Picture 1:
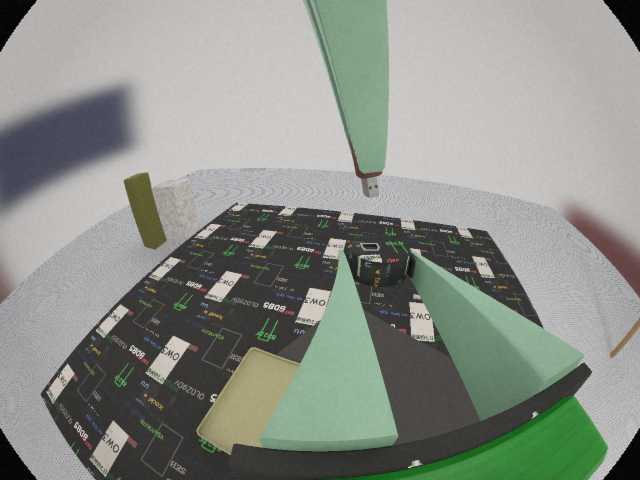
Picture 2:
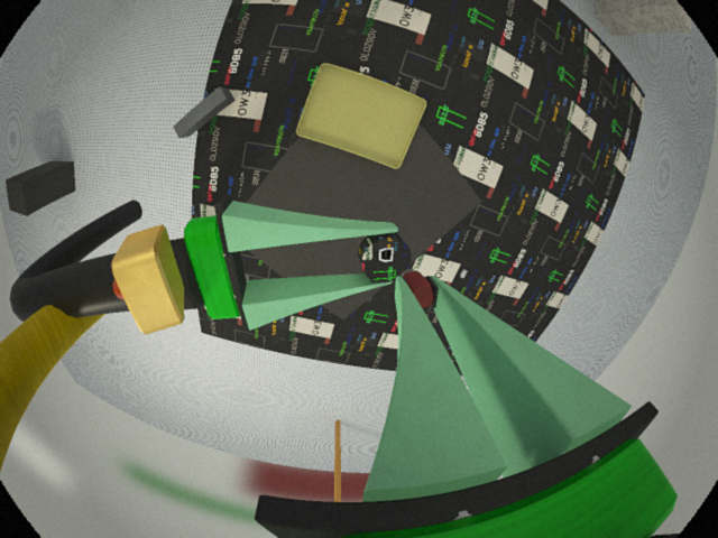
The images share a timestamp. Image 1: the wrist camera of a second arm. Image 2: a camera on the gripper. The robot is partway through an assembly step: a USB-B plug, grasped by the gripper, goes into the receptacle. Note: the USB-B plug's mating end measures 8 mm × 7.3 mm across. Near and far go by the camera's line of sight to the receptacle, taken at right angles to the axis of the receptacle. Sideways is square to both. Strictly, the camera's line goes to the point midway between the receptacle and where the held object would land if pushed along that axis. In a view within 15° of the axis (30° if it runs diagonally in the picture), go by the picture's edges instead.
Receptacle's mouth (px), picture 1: [370, 246]
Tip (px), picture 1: [372, 194]
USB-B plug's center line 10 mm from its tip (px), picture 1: [369, 178]
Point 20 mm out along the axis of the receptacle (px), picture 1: [373, 213]
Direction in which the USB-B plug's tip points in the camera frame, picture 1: [0.22, 0.84, 0.50]
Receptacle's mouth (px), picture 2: [386, 254]
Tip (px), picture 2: [407, 275]
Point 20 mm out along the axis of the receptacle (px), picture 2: [394, 268]
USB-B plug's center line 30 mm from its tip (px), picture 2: [420, 294]
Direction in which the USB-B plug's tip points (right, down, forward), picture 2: [-0.05, -0.30, 0.95]
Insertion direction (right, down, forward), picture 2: [-0.18, -0.50, 0.85]
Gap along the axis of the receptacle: 29.0 mm
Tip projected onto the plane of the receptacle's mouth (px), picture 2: [394, 254]
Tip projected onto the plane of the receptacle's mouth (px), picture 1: [368, 242]
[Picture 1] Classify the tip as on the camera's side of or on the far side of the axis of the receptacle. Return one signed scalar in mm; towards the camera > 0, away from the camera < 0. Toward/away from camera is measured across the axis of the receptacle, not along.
-6.0
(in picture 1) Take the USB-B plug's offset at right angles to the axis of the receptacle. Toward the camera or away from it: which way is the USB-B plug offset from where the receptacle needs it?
Away
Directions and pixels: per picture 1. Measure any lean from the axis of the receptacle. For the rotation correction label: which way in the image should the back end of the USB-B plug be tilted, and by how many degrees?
Right, 11°
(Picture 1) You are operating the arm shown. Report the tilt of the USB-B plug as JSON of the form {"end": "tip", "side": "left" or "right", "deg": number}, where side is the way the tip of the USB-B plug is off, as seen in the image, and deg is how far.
{"end": "tip", "side": "right", "deg": 11}
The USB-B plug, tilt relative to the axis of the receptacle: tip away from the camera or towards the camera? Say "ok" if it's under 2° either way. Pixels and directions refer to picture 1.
Away
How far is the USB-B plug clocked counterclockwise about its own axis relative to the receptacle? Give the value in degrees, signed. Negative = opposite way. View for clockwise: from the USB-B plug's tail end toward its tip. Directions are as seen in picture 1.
8
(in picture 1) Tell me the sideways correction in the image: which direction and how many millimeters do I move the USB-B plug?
Right, 1.3 mm
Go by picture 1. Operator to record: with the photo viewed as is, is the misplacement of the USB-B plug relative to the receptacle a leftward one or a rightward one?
Leftward
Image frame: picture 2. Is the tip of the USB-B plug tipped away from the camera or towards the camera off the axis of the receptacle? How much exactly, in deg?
Away, 15°
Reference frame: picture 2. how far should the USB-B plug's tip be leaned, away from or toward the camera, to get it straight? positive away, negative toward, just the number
-15°
